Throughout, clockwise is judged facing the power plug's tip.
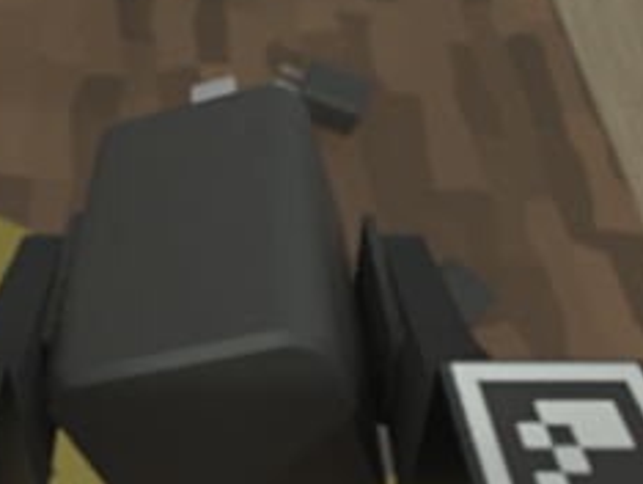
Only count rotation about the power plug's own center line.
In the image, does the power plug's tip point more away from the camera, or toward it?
Away
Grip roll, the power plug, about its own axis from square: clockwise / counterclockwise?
Clockwise
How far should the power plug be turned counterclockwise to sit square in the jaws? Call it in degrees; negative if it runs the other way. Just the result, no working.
18.1
